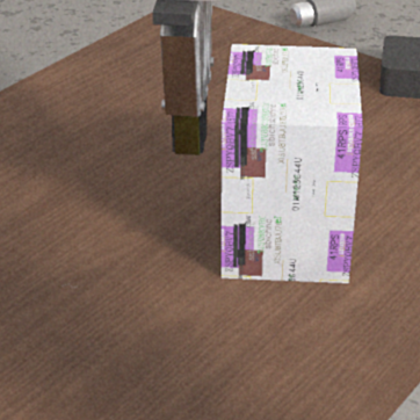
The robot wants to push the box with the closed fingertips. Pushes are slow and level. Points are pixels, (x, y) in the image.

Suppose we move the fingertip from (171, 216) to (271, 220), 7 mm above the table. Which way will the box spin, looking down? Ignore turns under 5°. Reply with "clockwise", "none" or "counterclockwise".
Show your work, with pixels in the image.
In the image, it goes mostly right.
The center of mass is at (289, 162). Projected to the push's height, it's at (286, 222).
The push's line passes through the center of mass.
Pushing right, through the center of mass, slides it with almost no turn.
Answer: none
